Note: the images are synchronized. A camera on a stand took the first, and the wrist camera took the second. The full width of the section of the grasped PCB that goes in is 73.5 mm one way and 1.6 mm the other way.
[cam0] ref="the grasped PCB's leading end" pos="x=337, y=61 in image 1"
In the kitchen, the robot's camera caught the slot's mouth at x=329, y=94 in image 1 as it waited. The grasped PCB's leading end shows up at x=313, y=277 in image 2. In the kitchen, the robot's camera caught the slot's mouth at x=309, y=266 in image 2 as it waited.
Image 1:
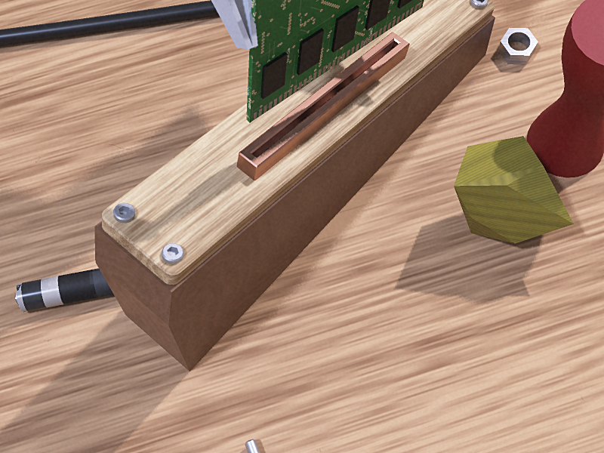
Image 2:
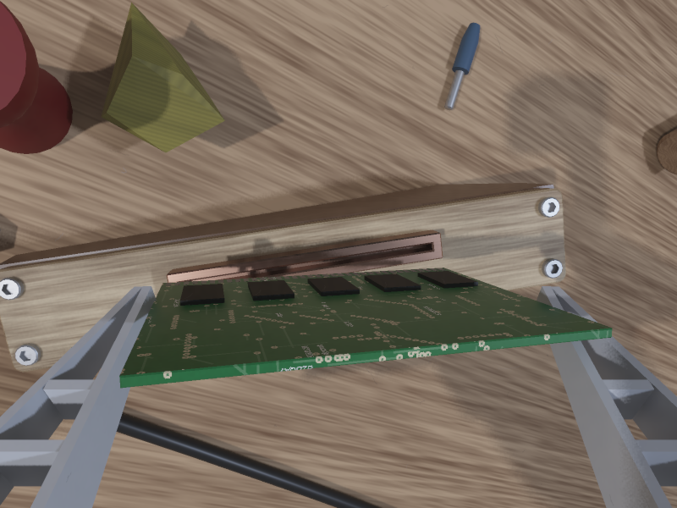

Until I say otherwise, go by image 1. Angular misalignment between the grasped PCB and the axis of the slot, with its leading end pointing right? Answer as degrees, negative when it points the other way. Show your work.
Leading end at x=337, y=61
20 mm back along its center line: x=345, y=19
If it were straight, that would be at x=350, y=14
The difference has a component of 3.8 px left
At about 3.37 px/mm, that's 3.8 / 3.37 = 1.1 mm
Its rear end leans asin(1.1 / 20) = 3° that way, so its leading end points right
=> 3
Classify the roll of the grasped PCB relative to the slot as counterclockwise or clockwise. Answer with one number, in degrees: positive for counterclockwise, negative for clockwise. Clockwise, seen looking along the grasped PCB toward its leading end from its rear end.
-8
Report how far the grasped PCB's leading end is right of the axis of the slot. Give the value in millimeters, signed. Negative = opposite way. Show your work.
Leading end at x=337, y=61, slot at x=329, y=94
Gap along the axis ≈ 15.3 mm
Pushed straight in, it lands at x=329, y=94
Its miss has a component of 0.2 px left
Scale that way ≈ 3.07 px/mm
Offset = 0.2 / 3.07 = 0.1 mm
=> -0.1
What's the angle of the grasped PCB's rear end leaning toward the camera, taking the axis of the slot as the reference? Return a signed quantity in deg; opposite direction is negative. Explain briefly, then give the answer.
If it were straight, the grasped PCB would be seen about 46° from end-on
It's seen about 39° from end-on
Its rear end leans 46 - 39 = 7° toward the camera, so its leading end points away from the camera
=> 7
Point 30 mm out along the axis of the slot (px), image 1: x=347, y=27
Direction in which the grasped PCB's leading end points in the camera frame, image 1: [-0.07, 0.48, 0.87]
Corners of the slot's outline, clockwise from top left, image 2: x=182, y=282, x=428, y=244, x=429, y=250, x=184, y=289
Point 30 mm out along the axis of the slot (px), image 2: x=318, y=291
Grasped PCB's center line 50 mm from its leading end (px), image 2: x=377, y=335
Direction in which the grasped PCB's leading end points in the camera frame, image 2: [-0.25, -0.14, 0.96]
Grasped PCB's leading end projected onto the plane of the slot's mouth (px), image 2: x=309, y=266
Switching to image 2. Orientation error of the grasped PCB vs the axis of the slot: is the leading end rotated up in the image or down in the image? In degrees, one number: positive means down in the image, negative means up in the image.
1
